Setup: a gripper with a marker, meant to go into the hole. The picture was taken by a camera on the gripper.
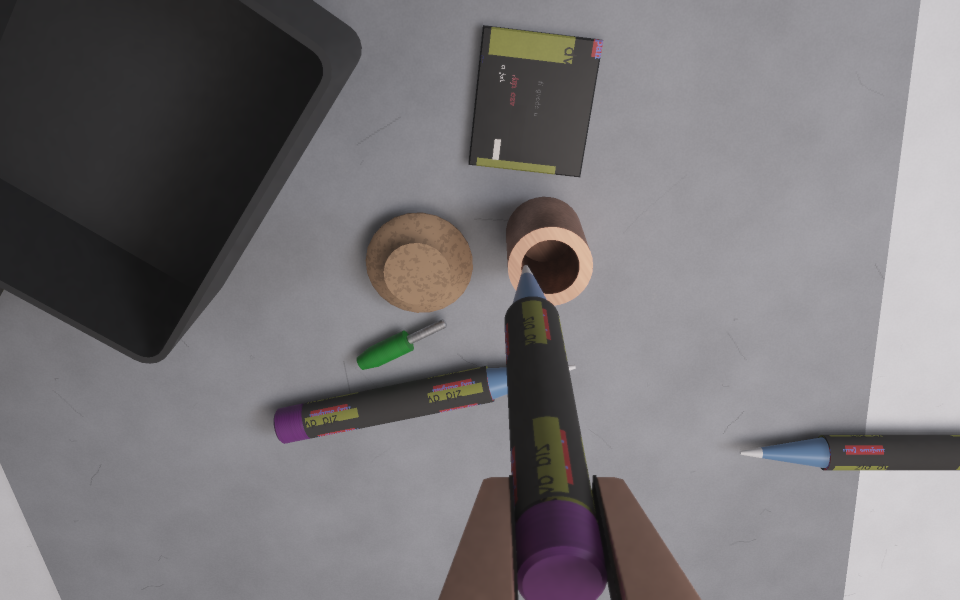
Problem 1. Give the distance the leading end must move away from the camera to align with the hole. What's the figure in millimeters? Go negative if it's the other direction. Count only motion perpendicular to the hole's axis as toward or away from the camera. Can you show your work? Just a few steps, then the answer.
Leading end at (525, 267), hole at (550, 267)
Gap along the axis ≈ 20.8 mm
Pushed straight in, it lands at (523, 245)
Its miss has a component of 26.3 px nearer to the camera
Scale that way ≈ 2.61 px/mm
Offset = 26.3 / 2.61 = 10.1 mm
Answer: +10.1
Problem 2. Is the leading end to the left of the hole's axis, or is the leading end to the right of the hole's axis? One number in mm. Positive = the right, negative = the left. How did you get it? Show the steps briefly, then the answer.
Leading end at (525, 267), hole at (550, 267)
Gap along the axis ≈ 20.8 mm
Pushed straight in, it lands at (523, 245)
Its miss has a component of 23.5 px to the left
Scale that way ≈ 2.81 px/mm
Offset = 23.5 / 2.81 = 8.4 mm
Answer: -8.4
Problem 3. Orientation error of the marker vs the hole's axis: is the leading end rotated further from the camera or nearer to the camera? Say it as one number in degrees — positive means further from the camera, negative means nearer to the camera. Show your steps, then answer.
Leading end at (525, 267)
50 mm back along its center line: (534, 343)
If it were straight, that would be at (533, 337)
The difference has a component of 6.3 px further from the camera
At about 3.29 px/mm, that's 6.3 / 3.29 = 1.9 mm
Its rear end leans asin(1.9 / 50) = 2° that way, so its leading end points nearer to the camera
Answer: -2
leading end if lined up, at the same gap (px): (555, 290)
